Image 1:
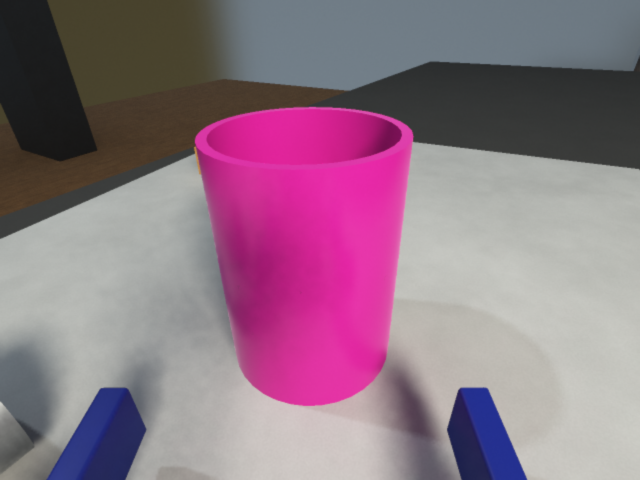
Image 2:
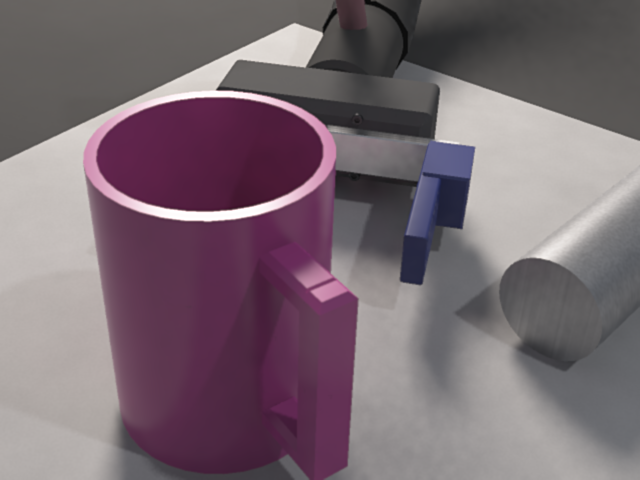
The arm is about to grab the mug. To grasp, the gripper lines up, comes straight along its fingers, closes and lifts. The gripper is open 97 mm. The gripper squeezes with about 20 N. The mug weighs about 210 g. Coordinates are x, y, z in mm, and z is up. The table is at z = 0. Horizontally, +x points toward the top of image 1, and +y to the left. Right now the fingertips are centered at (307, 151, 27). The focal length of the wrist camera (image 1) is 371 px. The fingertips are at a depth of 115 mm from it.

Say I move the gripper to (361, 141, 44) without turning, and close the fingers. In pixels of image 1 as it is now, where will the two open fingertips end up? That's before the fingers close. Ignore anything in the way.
(205, 264) and (441, 262)

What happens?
It's held firmly, and lifts cleanly.

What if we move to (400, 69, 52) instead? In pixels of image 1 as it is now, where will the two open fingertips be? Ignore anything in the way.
(370, 203) and (571, 201)

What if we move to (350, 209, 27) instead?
(40, 314) and (275, 313)

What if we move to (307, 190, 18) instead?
(25, 428) and (323, 428)
